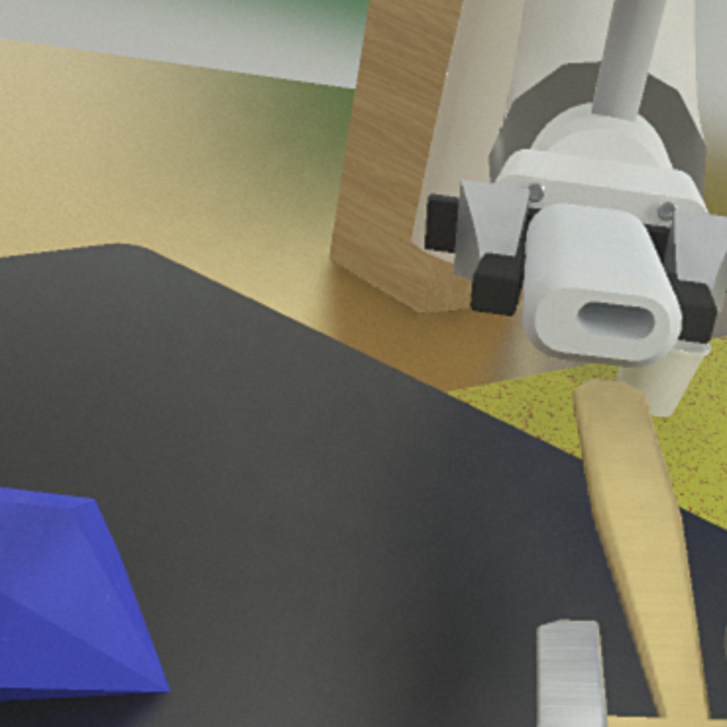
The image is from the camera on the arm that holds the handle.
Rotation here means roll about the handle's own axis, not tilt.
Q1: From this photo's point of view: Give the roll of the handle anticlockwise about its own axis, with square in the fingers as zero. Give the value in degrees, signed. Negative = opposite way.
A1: -5
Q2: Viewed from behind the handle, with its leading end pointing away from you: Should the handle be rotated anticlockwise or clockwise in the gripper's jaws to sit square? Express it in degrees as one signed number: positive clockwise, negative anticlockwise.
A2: -5
